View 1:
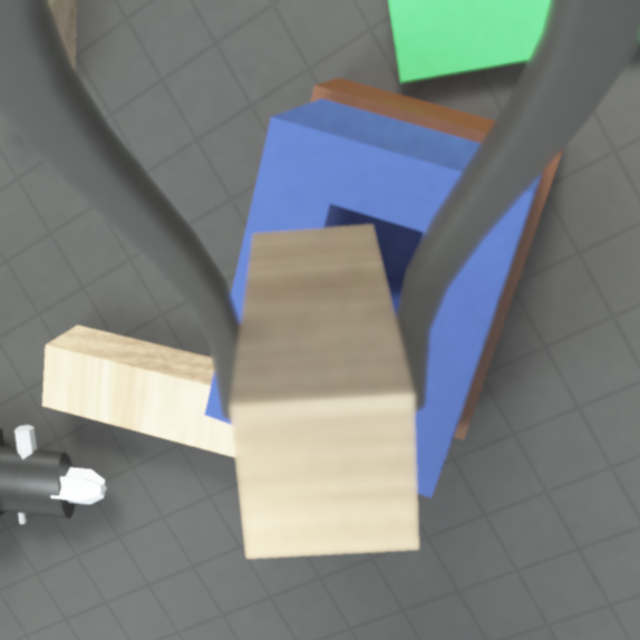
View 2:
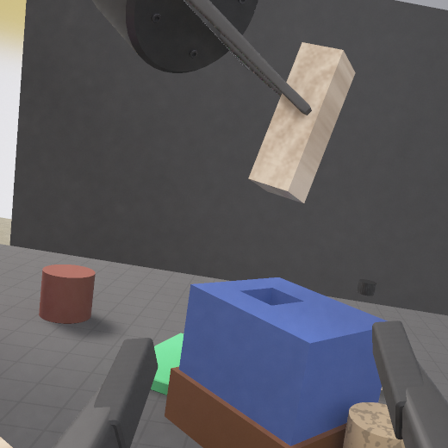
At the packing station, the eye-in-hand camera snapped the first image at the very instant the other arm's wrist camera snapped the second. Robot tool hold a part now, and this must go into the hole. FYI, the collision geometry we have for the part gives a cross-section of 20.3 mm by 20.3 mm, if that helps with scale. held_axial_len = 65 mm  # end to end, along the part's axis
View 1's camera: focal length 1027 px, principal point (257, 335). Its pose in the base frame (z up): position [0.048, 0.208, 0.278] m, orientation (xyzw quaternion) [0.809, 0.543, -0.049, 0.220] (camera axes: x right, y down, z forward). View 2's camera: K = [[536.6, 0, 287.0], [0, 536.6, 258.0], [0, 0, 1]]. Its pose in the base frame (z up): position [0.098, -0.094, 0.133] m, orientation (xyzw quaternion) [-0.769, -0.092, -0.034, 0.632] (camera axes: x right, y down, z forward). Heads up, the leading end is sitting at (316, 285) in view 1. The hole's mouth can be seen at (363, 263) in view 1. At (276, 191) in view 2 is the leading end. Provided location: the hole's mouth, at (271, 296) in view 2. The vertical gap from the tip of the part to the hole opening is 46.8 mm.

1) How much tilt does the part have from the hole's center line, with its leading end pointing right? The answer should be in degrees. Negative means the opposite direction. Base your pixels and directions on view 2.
-11.9

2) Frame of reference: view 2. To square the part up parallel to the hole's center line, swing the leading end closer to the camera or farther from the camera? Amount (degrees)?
farther, 12.3 degrees

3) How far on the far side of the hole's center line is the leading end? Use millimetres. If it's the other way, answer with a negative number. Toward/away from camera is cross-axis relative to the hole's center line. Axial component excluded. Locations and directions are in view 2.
6

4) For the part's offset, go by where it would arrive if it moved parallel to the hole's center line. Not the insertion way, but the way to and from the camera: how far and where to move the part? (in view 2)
6 mm closer to the camera

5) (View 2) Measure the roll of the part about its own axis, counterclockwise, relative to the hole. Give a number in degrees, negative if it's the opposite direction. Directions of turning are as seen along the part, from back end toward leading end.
17.4

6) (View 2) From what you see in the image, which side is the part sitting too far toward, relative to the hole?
The left

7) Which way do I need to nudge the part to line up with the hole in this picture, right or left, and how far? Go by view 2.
Right, 6 mm
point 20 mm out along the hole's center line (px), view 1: (341, 287)
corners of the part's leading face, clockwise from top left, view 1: (252, 233), (372, 224), (377, 335), (262, 343)
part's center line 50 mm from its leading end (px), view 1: (323, 418)
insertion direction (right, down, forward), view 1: [0.32, -0.30, 0.90]
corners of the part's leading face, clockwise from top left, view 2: (248, 178), (287, 191), (304, 203), (267, 191)
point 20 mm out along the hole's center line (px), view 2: (279, 253)
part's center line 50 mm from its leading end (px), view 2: (317, 88)
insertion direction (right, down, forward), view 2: [-0.17, 0.97, 0.20]
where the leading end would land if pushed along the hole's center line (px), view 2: (260, 290)
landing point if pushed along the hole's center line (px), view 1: (374, 228)

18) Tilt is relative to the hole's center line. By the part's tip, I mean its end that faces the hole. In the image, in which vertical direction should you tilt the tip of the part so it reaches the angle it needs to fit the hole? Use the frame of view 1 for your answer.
Down

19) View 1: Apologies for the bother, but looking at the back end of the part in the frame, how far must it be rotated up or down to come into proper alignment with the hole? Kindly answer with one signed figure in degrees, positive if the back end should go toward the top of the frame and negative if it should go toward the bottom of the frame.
+4.1°
